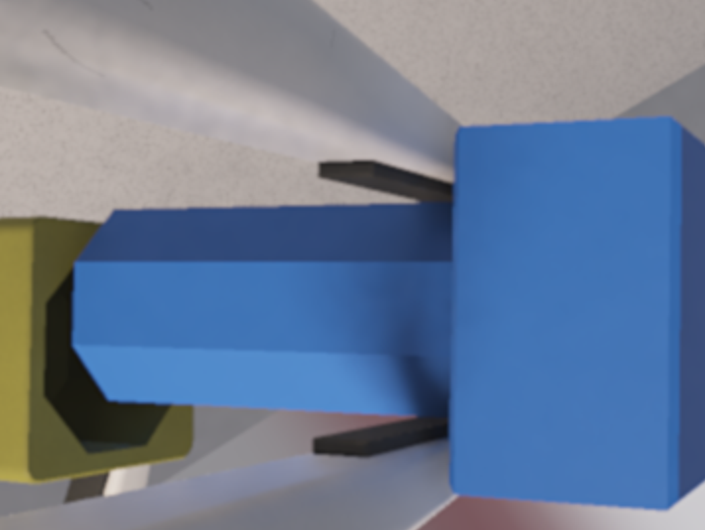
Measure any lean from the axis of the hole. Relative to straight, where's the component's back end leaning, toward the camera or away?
It's leaning away from the camera.

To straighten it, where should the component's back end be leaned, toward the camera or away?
It should be leaned toward the camera.

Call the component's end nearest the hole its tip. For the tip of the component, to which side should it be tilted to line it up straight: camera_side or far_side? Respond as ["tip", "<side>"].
["tip", "far_side"]

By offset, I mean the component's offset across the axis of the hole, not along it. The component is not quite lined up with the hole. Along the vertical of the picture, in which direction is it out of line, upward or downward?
Upward

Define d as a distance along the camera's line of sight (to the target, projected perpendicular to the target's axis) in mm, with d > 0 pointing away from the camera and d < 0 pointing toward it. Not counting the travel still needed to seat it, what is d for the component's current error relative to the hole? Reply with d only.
0.7

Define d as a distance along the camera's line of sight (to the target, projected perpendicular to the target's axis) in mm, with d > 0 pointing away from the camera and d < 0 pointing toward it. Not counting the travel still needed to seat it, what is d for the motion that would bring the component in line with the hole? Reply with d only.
-0.7
